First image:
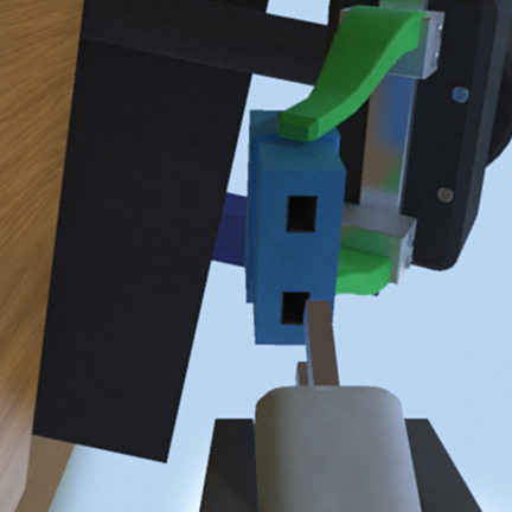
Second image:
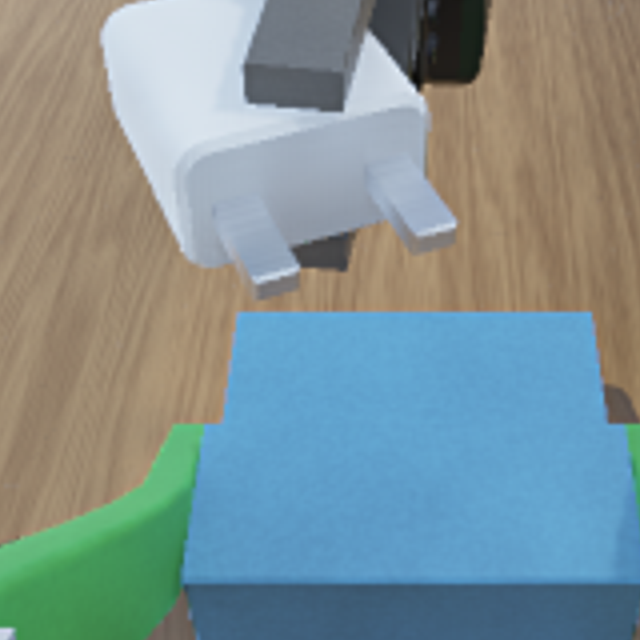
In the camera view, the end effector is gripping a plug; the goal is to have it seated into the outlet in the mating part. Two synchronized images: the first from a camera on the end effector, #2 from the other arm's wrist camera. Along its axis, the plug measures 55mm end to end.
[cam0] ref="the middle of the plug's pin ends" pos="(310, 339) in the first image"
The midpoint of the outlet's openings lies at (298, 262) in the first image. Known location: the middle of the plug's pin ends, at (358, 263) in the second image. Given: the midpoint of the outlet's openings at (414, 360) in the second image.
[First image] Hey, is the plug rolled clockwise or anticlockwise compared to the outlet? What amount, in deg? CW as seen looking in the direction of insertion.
1 degree anticlockwise
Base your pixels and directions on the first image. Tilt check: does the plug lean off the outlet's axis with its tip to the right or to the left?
right
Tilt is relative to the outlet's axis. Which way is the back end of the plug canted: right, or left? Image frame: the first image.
It's canted left.
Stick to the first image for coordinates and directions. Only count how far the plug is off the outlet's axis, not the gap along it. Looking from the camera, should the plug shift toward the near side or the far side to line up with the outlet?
Near side
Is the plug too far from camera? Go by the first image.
Yes
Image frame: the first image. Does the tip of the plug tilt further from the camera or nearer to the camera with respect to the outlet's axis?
nearer
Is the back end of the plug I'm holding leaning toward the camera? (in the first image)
No.
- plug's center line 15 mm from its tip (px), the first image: (318, 420)
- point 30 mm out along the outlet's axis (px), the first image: (316, 356)
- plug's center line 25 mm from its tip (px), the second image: (289, 153)
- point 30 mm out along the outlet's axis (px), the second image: (414, 200)
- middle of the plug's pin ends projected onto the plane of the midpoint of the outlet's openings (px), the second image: (354, 353)
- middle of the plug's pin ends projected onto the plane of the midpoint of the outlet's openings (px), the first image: (301, 292)
